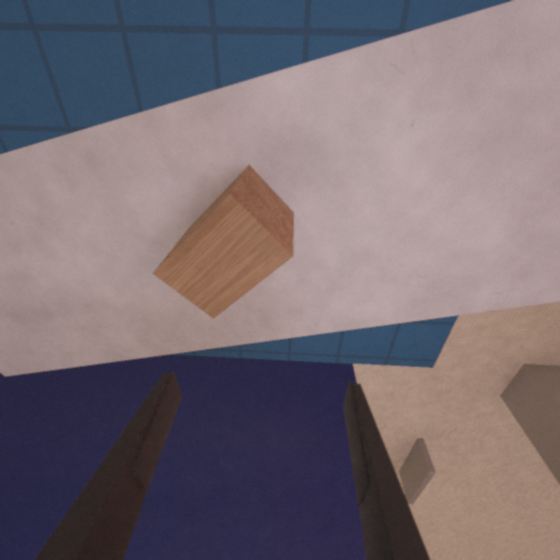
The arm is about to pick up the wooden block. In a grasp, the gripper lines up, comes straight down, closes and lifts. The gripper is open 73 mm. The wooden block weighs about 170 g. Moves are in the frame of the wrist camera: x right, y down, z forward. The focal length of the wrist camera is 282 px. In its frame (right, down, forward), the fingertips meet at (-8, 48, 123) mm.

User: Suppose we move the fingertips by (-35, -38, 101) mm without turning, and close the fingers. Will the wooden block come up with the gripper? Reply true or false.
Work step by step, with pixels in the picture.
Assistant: Open fingertips: (180, 290) and (271, 294)
Their height above the table: 42 mm
Way in: clear.
The fingers overlap it by 32 mm from their tips.
They meet a corner or a slope.
That's too steep for friction to hold.
Answer: false
